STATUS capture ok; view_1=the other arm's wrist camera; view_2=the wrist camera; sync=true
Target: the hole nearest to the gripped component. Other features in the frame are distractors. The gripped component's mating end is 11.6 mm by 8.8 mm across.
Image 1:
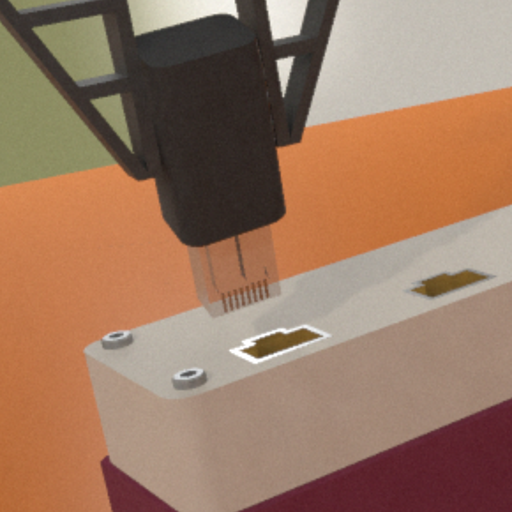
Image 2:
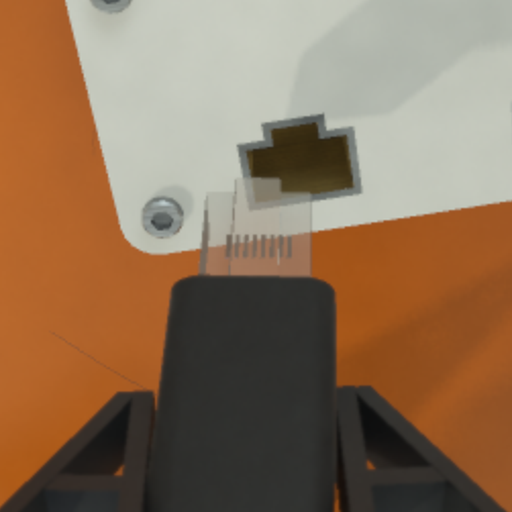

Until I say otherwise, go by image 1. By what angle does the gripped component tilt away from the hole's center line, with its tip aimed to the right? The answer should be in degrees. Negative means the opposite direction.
-1.0

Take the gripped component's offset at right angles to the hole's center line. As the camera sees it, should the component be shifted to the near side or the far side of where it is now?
the far side

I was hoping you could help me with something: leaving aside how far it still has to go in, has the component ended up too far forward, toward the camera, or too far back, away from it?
forward

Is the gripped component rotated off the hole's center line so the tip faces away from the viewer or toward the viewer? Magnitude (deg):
17.5° away

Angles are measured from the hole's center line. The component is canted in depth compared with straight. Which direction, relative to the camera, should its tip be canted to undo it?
Toward the camera

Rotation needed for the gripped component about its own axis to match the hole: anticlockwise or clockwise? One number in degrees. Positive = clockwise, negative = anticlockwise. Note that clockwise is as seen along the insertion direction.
-7.8

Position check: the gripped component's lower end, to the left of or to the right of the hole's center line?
left
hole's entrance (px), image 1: [281, 343]
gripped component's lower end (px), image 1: [239, 297]
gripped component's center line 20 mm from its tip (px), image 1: [219, 188]
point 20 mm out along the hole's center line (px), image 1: [257, 224]
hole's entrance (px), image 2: [300, 169]
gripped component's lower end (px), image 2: [259, 211]
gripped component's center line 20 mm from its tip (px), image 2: [251, 353]
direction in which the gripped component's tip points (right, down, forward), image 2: [0.13, -0.69, 0.71]
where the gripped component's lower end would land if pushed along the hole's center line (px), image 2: [256, 174]
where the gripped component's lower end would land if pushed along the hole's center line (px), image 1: [251, 353]

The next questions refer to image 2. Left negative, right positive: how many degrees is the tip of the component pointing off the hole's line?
5.2°

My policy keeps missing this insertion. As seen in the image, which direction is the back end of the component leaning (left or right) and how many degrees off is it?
Left, 5.2 degrees

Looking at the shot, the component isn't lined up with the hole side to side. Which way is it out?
Left

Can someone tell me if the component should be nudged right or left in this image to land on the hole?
It should be nudged right.
